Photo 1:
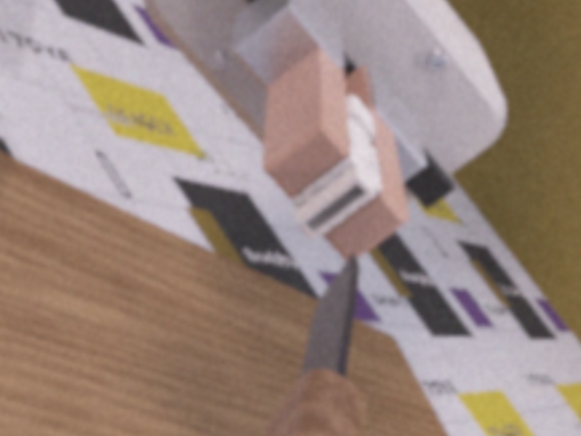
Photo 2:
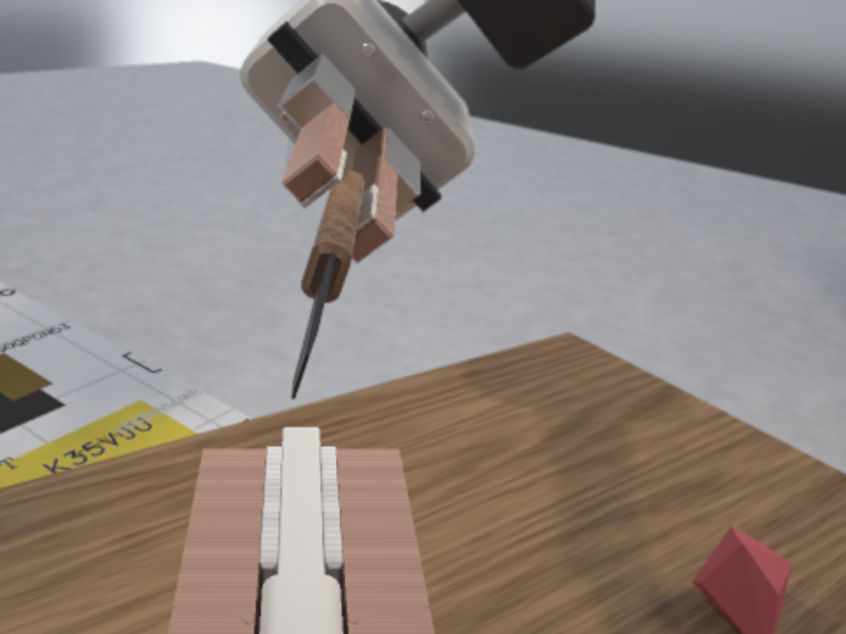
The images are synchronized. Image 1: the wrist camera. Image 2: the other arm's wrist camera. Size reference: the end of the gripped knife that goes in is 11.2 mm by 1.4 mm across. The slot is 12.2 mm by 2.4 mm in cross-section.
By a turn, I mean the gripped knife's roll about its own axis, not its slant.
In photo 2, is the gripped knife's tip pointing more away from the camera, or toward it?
toward

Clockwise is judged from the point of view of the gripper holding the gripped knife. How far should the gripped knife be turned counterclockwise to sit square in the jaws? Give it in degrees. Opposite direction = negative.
+31
